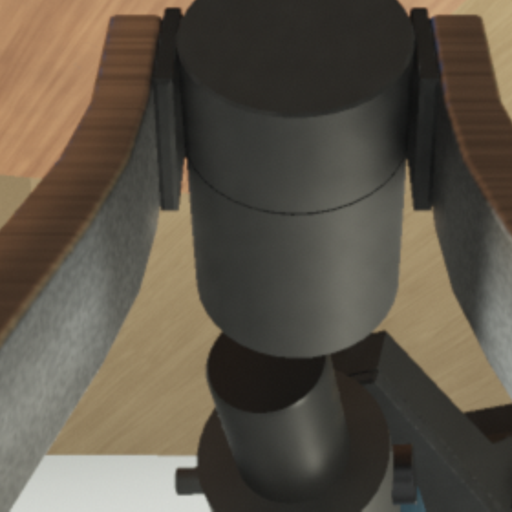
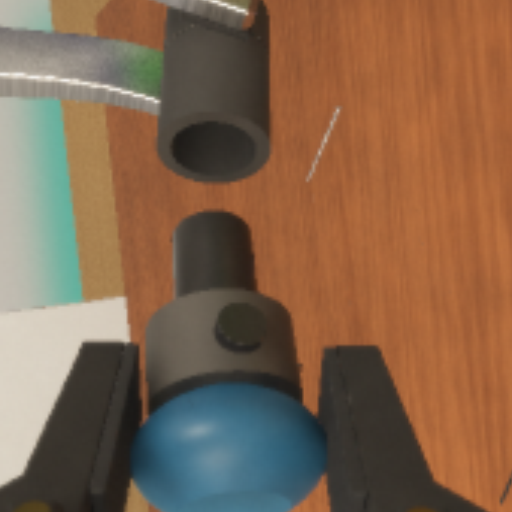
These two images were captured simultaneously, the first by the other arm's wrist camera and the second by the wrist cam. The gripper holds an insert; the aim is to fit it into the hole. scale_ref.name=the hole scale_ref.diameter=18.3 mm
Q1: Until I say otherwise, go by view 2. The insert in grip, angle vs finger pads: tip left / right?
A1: left

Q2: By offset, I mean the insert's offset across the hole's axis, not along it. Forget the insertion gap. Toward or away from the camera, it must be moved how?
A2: Toward the camera

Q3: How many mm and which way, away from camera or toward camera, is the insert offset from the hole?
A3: 4.3 mm away from the camera.

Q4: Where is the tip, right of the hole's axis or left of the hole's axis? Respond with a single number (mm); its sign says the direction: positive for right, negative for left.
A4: +0.2

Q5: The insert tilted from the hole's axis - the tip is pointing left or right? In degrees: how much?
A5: left, 5.1°

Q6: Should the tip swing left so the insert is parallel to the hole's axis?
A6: no

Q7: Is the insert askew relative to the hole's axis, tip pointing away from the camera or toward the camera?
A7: away

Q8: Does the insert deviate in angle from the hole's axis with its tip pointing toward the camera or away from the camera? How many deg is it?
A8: away, 7.2°
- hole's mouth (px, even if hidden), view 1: (297,274)
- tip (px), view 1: (266,359)
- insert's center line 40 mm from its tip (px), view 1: (309,506)
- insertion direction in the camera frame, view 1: [-0.01, -0.75, -0.66]
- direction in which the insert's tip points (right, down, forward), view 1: [-0.15, -0.70, -0.70]
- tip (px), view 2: (211,234)
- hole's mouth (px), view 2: (213,150)
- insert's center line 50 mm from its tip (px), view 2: (230,468)
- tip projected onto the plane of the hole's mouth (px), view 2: (213,162)
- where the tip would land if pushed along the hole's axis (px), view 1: (263,267)

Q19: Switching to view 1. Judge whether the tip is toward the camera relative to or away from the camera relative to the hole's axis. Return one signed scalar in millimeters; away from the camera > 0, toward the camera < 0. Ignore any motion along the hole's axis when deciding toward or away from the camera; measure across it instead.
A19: +1.1

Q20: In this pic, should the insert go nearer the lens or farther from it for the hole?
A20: Nearer

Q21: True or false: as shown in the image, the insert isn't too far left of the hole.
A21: False

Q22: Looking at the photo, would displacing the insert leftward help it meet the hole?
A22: No
